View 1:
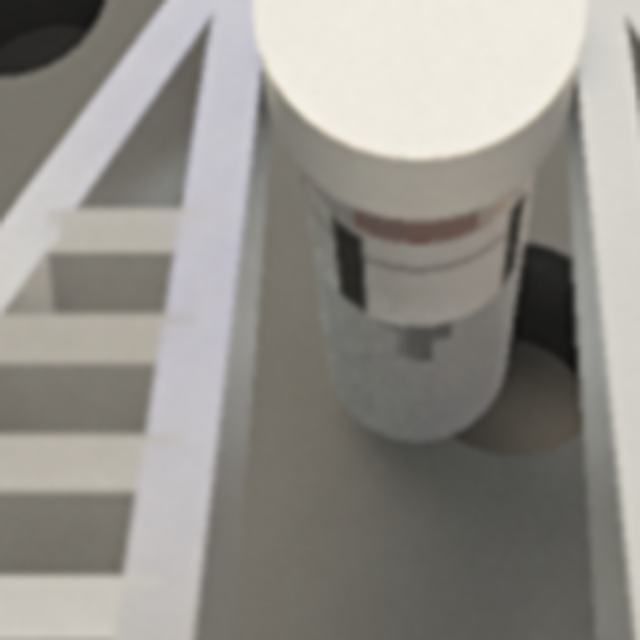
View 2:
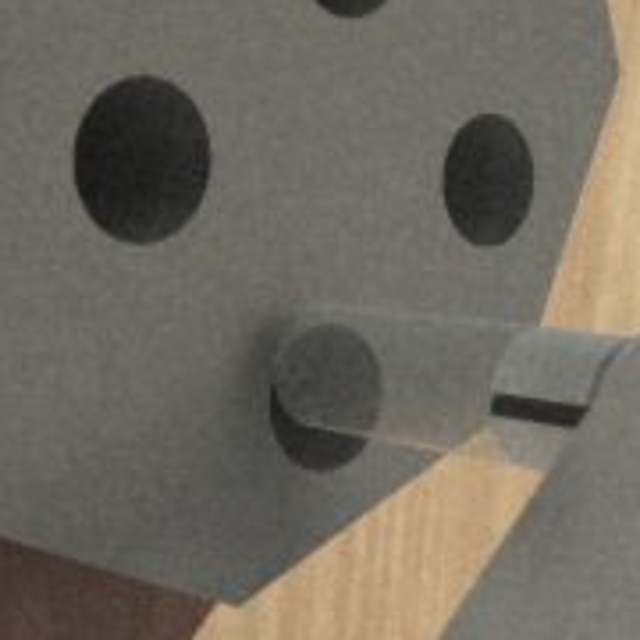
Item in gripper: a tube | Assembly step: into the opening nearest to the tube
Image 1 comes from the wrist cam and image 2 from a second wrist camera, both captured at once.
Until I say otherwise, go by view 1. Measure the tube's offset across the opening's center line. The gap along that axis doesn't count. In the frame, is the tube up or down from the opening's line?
It's down from the line in the frame.
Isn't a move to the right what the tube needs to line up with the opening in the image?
Yes
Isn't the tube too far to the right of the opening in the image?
No
